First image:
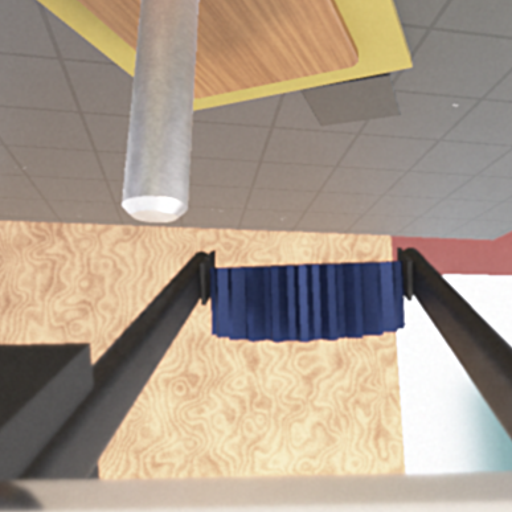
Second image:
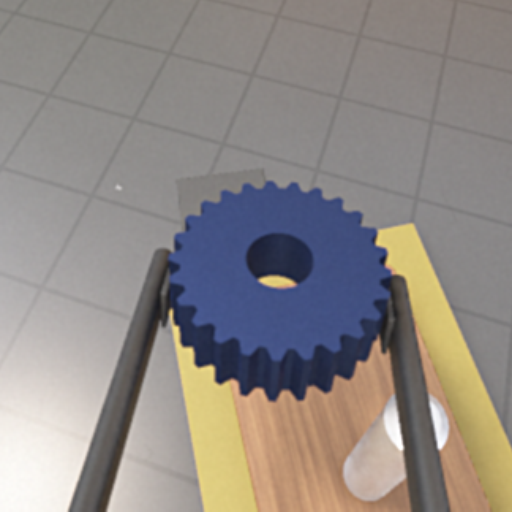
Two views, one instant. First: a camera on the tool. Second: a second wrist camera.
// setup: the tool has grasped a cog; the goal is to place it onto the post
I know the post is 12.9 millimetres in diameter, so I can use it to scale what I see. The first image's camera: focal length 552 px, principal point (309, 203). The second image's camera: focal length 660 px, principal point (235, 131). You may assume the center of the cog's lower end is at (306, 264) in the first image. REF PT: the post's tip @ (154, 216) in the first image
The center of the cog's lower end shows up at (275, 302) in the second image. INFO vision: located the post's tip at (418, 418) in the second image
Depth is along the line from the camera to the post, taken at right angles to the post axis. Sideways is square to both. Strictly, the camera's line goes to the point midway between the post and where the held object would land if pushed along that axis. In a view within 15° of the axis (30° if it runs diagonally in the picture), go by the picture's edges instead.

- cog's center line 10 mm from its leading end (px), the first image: (307, 308)
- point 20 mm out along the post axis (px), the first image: (147, 316)
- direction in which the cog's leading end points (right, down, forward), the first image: [-0.04, -0.99, 0.10]
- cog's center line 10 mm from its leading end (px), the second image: (278, 273)
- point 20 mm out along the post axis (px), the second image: (444, 390)
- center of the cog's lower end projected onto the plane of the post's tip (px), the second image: (273, 314)
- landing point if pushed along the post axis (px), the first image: (305, 236)

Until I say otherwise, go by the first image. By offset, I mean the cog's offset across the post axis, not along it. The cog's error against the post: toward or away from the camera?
Away

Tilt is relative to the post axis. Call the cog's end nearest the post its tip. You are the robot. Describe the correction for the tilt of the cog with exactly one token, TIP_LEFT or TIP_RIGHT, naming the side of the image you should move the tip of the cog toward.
TIP_RIGHT

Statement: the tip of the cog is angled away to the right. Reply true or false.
false

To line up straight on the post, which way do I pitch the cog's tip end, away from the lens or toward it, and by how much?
Away from the lens, 12°

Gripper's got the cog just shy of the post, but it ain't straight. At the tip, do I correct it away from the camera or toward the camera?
Away

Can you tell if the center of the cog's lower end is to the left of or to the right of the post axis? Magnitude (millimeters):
right, 32.6 mm

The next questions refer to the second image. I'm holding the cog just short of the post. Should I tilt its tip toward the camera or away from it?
Away from the camera.
